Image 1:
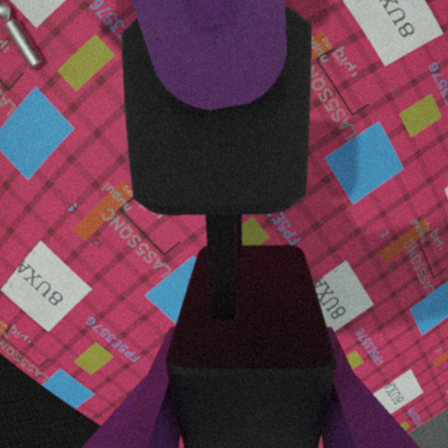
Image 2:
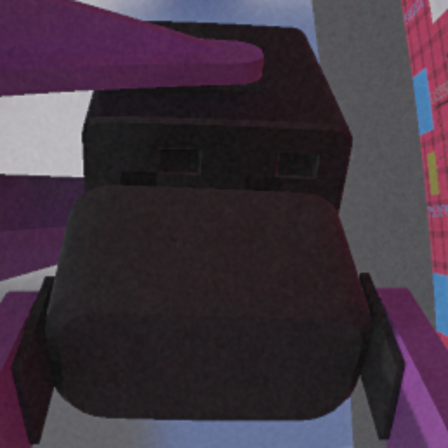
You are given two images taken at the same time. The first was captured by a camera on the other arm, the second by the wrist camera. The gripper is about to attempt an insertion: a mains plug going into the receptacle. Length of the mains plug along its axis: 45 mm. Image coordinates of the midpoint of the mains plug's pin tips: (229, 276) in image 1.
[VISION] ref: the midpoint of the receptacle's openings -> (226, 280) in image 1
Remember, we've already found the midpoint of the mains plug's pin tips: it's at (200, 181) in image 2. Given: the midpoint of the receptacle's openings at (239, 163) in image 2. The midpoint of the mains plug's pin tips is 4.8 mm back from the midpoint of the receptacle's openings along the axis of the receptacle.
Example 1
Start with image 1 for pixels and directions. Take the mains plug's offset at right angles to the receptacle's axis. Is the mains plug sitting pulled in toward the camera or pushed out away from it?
Pulled in toward the camera, 7.3 mm.
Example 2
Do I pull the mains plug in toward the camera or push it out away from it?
Push it out away from the camera, 7.3 mm.
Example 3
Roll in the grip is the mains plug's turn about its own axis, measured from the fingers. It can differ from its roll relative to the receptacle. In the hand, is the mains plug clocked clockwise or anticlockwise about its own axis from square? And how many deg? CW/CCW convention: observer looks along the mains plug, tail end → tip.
4 degrees clockwise
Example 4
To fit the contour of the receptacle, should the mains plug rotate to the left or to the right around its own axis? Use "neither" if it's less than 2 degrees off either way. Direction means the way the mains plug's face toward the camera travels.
neither
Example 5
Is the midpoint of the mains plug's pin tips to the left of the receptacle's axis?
No
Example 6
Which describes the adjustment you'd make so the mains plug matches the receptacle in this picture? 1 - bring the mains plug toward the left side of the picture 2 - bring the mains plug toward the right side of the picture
1
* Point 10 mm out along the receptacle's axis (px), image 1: (224, 238)
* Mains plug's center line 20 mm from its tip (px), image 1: (226, 175)
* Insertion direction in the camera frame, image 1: [0.00, 0.85, 0.53]
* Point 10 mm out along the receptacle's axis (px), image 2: (243, 193)
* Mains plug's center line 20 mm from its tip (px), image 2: (203, 250)
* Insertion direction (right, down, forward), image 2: [-0.05, -0.61, 0.79]
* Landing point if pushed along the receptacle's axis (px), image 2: (200, 168)
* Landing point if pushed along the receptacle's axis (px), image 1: (230, 297)
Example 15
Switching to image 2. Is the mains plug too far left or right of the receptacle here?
left
